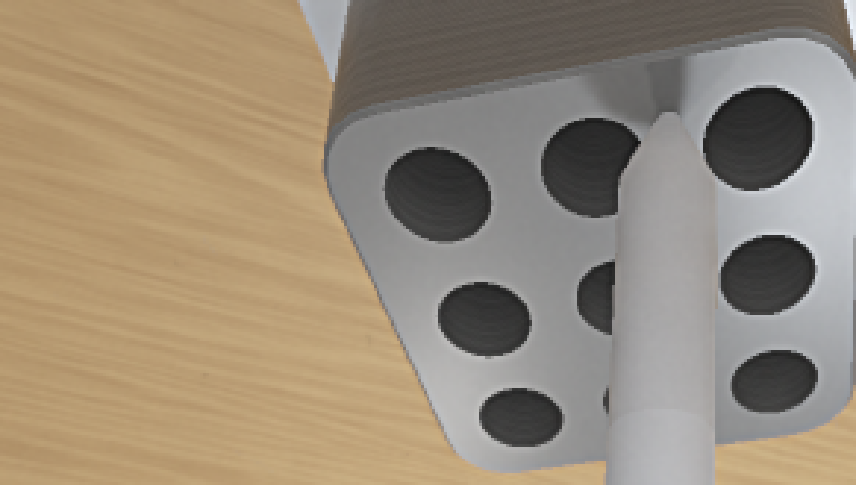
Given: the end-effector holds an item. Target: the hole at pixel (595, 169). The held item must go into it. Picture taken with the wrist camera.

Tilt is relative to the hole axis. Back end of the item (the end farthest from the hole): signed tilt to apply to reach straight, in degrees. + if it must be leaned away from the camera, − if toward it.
-9.4°
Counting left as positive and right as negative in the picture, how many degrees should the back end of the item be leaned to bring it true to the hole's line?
-3.8°
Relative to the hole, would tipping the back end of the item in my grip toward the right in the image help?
Yes
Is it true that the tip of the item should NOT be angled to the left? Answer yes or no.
no
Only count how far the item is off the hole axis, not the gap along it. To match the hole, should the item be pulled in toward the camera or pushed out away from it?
Pushed out
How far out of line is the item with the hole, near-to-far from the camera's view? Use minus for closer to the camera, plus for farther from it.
-6.5 mm
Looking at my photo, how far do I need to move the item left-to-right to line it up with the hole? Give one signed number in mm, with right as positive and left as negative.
-10.0 mm
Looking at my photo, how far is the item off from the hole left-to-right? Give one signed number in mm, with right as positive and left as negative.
+10.0 mm
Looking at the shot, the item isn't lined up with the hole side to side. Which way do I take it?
Left
